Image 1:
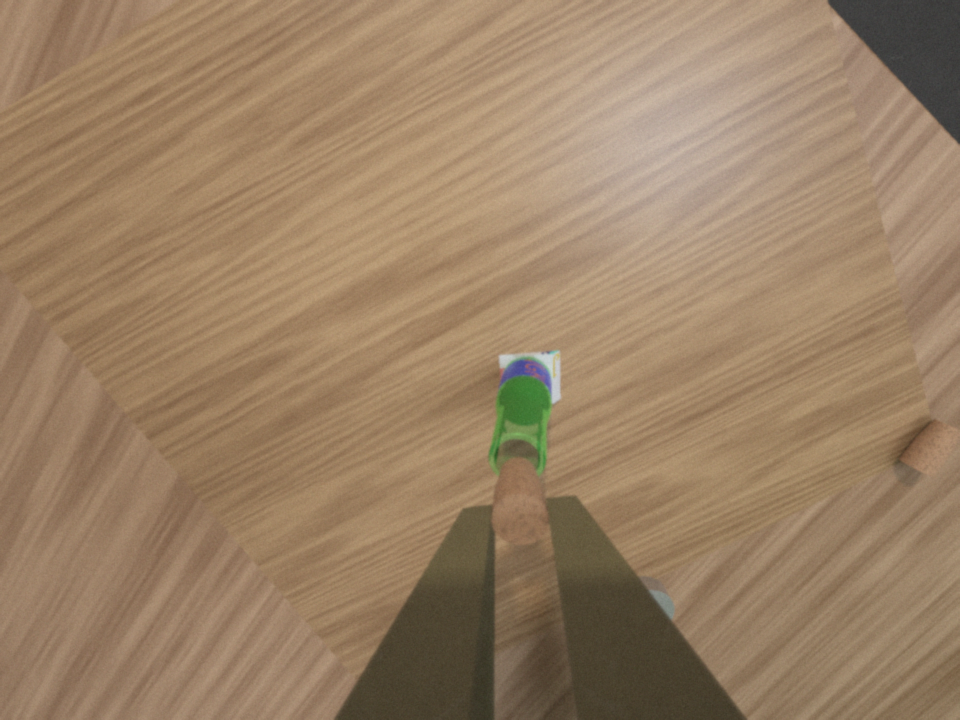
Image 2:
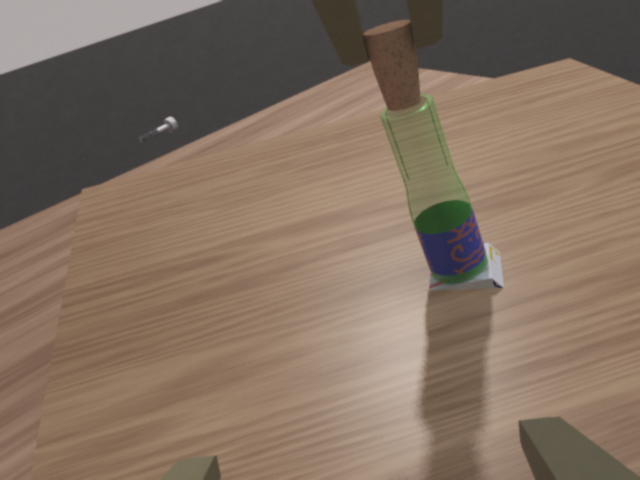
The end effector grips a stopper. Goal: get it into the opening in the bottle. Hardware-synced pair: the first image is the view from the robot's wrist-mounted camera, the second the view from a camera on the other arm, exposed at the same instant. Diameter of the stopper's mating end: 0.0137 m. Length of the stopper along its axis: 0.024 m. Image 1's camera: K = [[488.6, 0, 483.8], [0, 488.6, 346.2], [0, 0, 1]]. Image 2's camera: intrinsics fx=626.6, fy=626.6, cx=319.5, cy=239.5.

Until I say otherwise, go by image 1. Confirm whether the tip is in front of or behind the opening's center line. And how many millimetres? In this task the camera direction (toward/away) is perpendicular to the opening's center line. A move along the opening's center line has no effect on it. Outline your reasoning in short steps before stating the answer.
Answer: Image 1: tip at (518, 473), opening at (516, 459)
Image 2: tip at (404, 104), opening at (405, 106)
Let g be the gap along the axis, d the offset away from image 1's camera, and s the offset to the right in image 1
s ≈ 0.8 mm
In image 1 it looks 3.9 mm out along the axis: 0.52 g + 0.86 d = 3.9
In image 2 it looks 0.6 mm out along the axis: 0.95 g - 0.31 d - 0.1 s = 0.6
Solving: g = 1.8 mm, d = 3.4 mm
Answer: 3.4 mm behind
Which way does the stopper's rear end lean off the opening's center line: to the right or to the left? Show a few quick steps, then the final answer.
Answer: Tip at (518, 473)
20 mm back along its center line: (519, 510)
If it were straight, that would be at (513, 515)
The difference has a component of 5.8 px to the right
At about 3.86 px/mm, that's 5.8 / 3.86 = 1.5 mm
Its rear end leans asin(1.5 / 20) = 4° that way, so its tip points to the left
Answer: right
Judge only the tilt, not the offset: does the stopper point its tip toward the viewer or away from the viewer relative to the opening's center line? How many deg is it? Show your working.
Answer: If it were straight, the stopper would be seen about 33° from end-on
It's seen about 28° from end-on
Its rear end leans 33 - 28 = 5° toward the viewer, so its tip points away from the viewer
Answer: 5° away
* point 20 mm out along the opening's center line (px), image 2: (385, 46)
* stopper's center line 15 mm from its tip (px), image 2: (393, 57)
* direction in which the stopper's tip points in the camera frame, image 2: [0.27, 0.86, 0.43]
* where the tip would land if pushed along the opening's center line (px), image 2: (405, 109)
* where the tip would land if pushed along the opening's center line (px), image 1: (518, 470)
